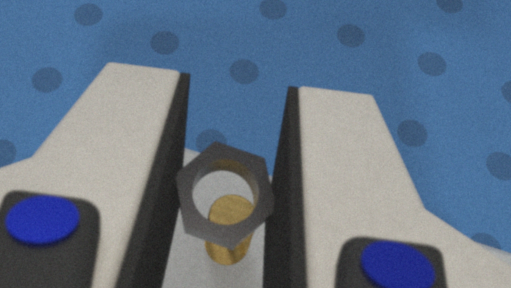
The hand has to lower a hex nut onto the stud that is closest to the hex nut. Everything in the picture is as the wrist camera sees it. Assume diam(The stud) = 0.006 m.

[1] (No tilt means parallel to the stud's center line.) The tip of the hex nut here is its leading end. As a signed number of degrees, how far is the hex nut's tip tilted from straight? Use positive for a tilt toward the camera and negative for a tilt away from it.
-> -10°
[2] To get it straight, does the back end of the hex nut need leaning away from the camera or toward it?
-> Away from the camera
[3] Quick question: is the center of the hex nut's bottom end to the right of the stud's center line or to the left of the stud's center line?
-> left
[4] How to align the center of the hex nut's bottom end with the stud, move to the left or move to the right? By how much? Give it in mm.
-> 1.5 mm right
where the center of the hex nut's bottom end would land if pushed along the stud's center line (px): (220, 214)
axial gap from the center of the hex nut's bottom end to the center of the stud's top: 4.5 mm
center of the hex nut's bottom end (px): (222, 201)
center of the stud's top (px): (232, 216)
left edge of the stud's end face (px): (208, 211)
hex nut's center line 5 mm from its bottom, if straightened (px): (225, 183)
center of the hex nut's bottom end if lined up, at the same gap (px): (235, 202)
